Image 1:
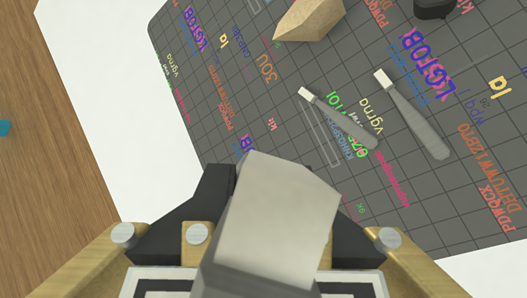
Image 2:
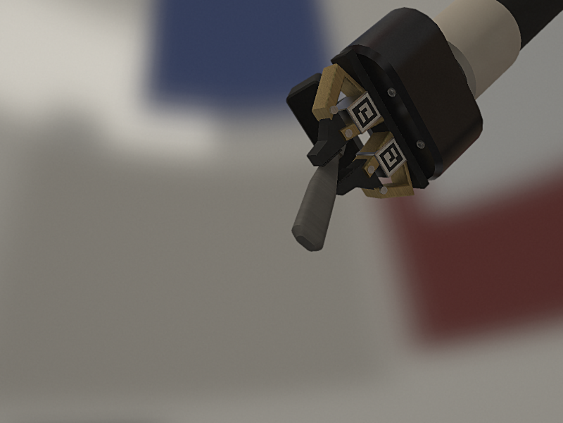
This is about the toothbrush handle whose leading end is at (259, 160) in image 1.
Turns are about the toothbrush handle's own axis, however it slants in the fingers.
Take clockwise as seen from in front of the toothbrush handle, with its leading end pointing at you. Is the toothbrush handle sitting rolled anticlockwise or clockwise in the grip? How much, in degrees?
Anticlockwise, 16 deg
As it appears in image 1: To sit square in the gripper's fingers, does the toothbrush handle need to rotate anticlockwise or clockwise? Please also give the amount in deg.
Anticlockwise, 16 deg
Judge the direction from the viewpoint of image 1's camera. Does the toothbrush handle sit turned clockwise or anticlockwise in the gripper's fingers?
Clockwise
